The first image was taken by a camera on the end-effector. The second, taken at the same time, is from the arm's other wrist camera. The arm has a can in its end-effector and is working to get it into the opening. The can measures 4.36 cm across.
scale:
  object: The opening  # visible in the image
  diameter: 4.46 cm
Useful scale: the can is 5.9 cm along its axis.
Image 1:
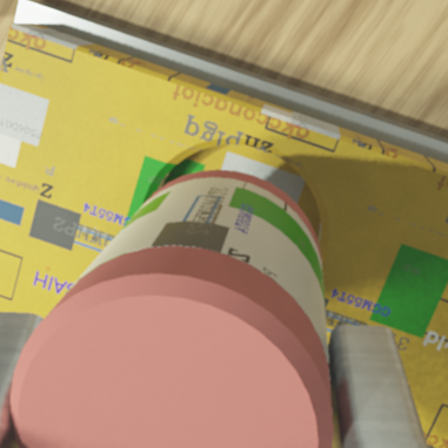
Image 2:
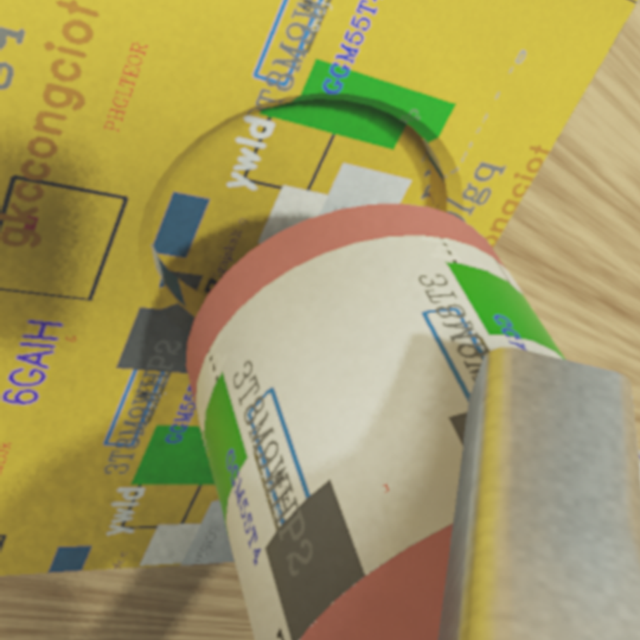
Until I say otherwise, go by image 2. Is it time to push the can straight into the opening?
Yes. It's lined up and straight, so push it straight in.

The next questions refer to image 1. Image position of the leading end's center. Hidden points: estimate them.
(223, 262)

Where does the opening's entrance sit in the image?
(233, 231)

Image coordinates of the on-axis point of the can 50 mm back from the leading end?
(178, 394)

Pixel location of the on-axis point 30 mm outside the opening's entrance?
(217, 279)

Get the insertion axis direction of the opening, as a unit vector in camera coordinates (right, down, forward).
[0.10, -0.23, 0.97]

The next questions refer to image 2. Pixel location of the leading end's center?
(353, 327)

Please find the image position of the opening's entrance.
(313, 237)

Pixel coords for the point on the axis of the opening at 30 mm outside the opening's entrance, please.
(375, 374)

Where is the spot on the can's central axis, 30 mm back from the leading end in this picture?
(430, 498)

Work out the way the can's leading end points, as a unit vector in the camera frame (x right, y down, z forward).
[-0.44, -0.63, 0.64]

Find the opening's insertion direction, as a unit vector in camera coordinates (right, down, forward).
[-0.44, -0.63, 0.64]

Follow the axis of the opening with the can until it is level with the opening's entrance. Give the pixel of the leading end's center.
(313, 237)

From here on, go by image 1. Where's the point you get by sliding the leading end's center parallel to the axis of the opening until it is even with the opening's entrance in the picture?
(233, 231)
